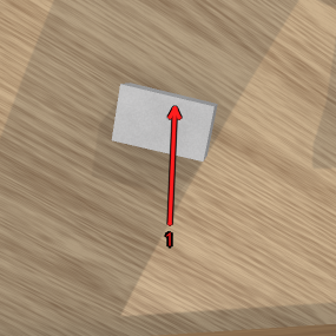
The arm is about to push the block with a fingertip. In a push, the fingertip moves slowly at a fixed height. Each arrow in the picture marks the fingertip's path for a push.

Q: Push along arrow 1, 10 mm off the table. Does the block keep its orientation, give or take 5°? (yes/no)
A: no
